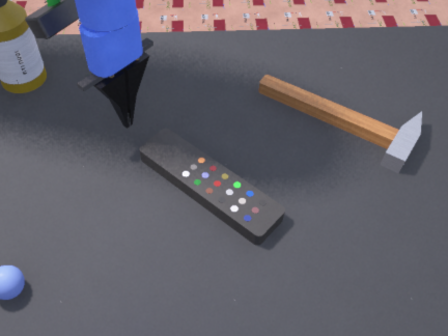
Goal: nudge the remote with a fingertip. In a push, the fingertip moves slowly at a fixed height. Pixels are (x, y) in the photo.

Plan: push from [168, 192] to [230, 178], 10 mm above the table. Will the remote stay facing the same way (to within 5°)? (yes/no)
yes
